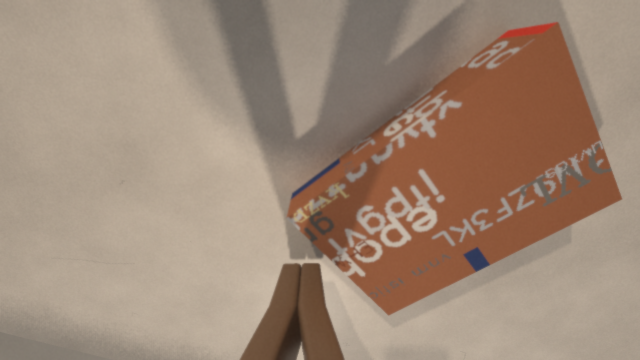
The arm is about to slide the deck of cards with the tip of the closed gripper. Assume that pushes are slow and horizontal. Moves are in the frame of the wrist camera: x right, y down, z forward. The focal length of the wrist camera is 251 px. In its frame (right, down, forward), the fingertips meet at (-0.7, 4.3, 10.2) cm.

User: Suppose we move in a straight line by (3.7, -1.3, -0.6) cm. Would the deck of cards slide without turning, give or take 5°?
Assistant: No

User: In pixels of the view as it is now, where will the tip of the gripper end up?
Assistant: (397, 258)

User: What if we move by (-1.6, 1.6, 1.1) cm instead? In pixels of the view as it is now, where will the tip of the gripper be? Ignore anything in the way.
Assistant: (268, 310)
